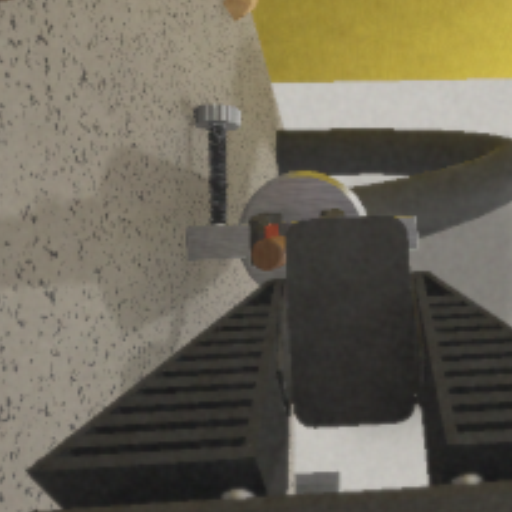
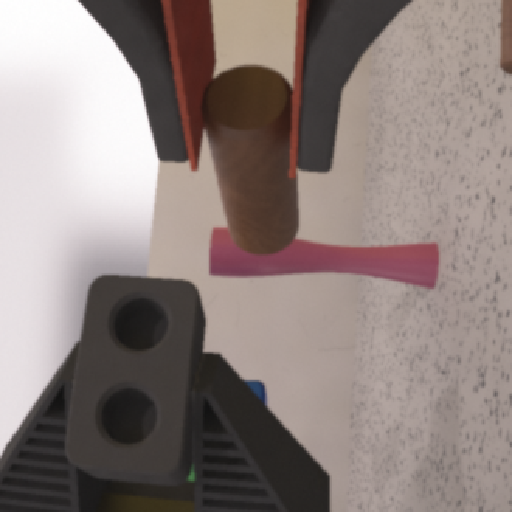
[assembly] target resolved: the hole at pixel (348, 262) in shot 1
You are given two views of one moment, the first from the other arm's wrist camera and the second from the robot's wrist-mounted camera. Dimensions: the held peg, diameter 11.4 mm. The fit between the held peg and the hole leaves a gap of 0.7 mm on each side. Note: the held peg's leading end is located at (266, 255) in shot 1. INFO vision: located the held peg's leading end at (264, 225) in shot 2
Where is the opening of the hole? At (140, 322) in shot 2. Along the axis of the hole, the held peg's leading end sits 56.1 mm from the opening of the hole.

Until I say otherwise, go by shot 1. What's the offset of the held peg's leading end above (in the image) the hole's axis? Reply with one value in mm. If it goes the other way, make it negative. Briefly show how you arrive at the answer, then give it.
Tip at (266, 255), hole at (348, 262)
Gap along the axis ≈ 56.1 mm
Pushed straight in, it lands at (229, 271)
Its miss has a component of 8.2 px down in the image
Scale that way ≈ 3.99 px/mm
Offset = 8.2 / 3.99 = 2.1 mm
So: -2.1
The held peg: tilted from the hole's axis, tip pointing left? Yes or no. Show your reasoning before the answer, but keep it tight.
Tip at (266, 255)
30 mm back along its center line: (282, 249)
If it were straight, that would be at (278, 249)
The difference has a component of 3.6 px right
At about 2.48 px/mm, that's 3.6 / 2.48 = 1.5 mm
Its back end leans asin(1.5 / 30) = 3° that way, so its tip points left
So: yes
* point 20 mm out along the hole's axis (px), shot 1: (349, 256)
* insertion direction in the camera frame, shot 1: [0.03, 0.01, -1.00]
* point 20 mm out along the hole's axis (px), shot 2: (124, 290)
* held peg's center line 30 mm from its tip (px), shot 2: (249, 119)
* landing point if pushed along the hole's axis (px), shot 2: (268, 334)
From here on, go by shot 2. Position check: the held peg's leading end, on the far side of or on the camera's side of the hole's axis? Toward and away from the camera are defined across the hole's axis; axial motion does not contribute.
camera's side
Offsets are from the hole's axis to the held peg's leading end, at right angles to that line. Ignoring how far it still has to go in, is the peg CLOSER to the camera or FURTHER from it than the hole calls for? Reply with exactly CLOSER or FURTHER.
CLOSER
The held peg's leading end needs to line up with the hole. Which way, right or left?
left
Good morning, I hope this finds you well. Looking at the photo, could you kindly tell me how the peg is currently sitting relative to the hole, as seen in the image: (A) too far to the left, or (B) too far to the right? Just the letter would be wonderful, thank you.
B
